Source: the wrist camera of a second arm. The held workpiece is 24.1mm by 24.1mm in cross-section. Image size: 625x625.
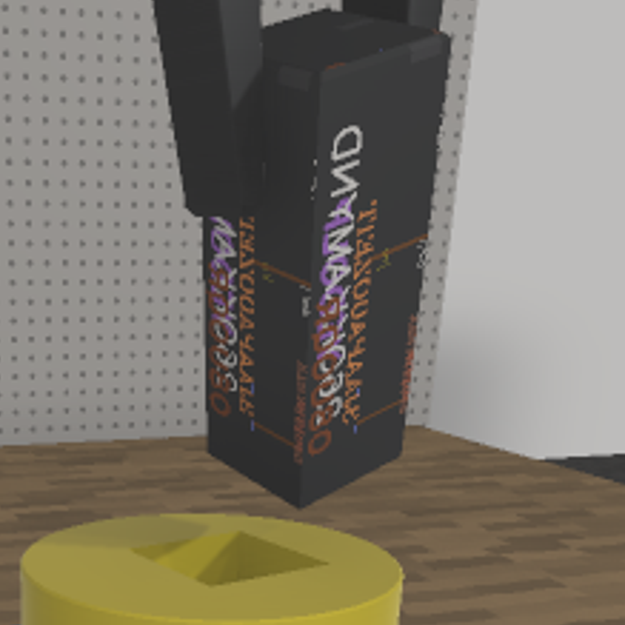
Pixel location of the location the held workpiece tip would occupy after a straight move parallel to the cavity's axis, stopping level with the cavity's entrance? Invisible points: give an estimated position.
(296,539)
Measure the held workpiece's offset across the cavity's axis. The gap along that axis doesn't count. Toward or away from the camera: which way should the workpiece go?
Toward the camera
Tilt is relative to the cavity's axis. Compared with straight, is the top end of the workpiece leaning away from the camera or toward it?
Toward
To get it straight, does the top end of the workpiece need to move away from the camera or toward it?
Away
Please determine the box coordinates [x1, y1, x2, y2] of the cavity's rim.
[126, 531, 330, 586]
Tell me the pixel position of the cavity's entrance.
(226,556)
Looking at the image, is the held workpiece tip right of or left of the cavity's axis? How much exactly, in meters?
0.0122 m right
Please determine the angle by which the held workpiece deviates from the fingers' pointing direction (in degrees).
18
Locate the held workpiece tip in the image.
(302,458)
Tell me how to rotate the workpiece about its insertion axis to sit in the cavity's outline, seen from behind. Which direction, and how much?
Clockwise, 4 degrees
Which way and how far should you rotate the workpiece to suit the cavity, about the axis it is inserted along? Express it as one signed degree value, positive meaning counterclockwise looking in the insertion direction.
-4°
